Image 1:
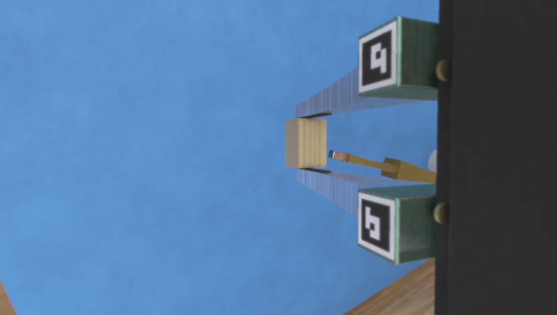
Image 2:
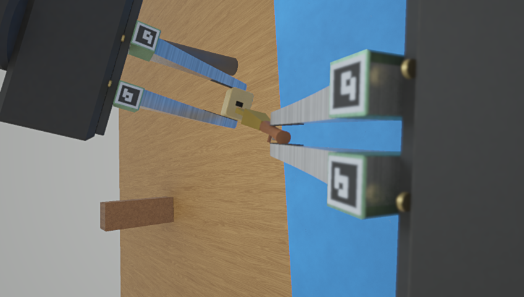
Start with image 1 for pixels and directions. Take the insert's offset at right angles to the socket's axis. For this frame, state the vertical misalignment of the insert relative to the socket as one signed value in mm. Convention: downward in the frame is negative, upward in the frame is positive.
-6 mm
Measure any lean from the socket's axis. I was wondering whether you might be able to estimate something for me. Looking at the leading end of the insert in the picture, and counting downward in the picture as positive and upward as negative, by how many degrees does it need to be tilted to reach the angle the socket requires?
+13°
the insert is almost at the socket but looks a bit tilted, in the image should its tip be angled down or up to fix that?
its tip should be angled down.
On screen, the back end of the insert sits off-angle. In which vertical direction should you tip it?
Up
